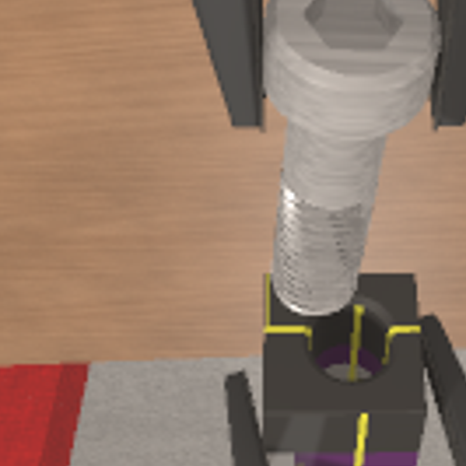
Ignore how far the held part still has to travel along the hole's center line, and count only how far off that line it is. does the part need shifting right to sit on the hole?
yes

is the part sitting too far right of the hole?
no

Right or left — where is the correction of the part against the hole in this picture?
Right

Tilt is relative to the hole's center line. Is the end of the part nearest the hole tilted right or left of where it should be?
left

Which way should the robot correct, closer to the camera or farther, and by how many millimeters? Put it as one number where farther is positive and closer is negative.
+4 mm

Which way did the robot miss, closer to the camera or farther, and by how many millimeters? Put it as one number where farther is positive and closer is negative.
-4 mm
